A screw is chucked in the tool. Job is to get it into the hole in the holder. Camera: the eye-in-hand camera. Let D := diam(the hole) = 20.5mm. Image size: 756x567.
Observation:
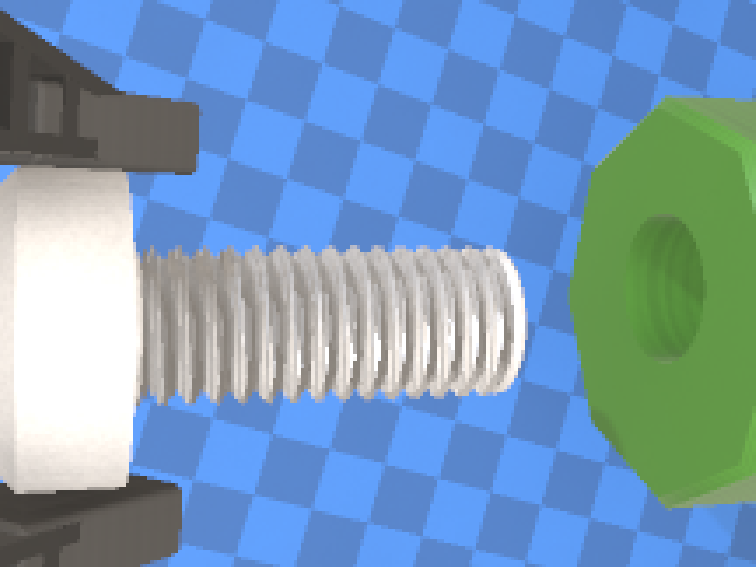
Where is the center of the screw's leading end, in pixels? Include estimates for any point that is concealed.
(499, 320)
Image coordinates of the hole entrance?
(662, 287)
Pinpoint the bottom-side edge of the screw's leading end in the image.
(500, 388)
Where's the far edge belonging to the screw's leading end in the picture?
(475, 319)
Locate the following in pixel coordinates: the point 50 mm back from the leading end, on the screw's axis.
(113, 326)
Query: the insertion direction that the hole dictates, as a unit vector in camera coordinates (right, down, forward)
[0.94, 0.01, 0.33]
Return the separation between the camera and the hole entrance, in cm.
16.4 cm
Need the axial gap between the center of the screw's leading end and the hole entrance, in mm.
22.7 mm
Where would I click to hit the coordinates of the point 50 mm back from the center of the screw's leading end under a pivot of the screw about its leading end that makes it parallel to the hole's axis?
(113, 327)
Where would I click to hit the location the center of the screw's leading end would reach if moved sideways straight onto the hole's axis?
(510, 288)
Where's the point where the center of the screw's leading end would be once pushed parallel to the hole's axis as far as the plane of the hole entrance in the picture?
(648, 317)
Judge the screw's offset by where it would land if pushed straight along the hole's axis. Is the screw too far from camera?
Yes
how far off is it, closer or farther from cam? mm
farther, 3.8 mm
